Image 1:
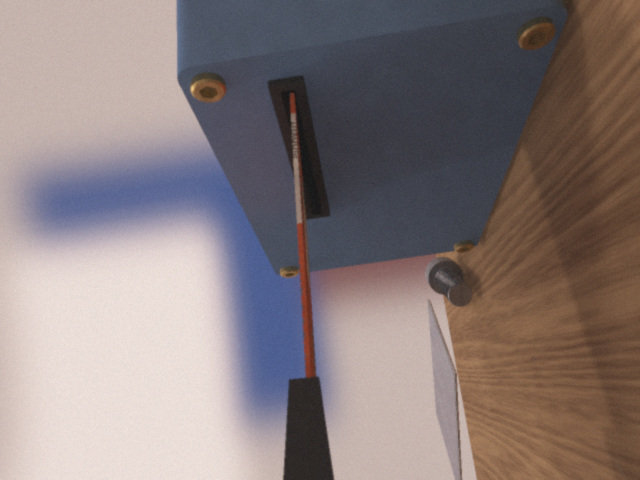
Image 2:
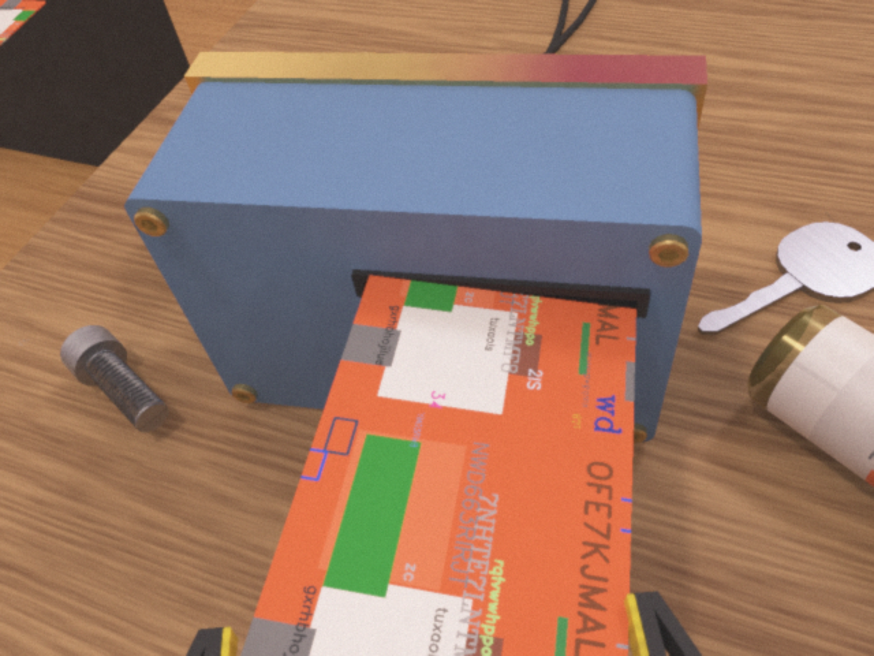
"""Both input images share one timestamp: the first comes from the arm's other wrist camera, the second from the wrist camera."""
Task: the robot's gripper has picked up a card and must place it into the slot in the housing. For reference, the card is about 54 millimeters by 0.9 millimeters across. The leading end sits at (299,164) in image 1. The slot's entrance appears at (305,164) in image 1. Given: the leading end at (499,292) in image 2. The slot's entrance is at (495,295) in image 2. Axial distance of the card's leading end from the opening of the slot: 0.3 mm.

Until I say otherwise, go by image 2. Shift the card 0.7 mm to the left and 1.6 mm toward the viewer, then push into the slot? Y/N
No. That move goes the wrong way. Swing the card's back end 3° away from the viewer, pivoting on its leading end. Twist it 5° anticlockwise, as seen from its back end. Shift the card 0.7 mm to the left and 1.6 mm away from the viewer. Then push it straight in.
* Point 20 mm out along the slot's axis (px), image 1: (314,236)
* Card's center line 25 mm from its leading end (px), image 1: (304,257)
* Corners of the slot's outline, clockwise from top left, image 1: (280,92), (294,89), (322,214), (312,215)
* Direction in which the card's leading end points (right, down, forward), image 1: [-0.07, -0.91, 0.40]
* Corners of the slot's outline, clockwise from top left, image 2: (362,282), (637,300), (636,310), (364,291)
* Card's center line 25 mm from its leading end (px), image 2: (481,392)
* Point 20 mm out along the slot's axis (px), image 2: (481,376)
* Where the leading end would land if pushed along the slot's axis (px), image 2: (500,291)
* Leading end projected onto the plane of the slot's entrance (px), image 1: (299,163)
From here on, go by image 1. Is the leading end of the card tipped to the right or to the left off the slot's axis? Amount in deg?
3° right
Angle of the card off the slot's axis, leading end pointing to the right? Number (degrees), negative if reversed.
3
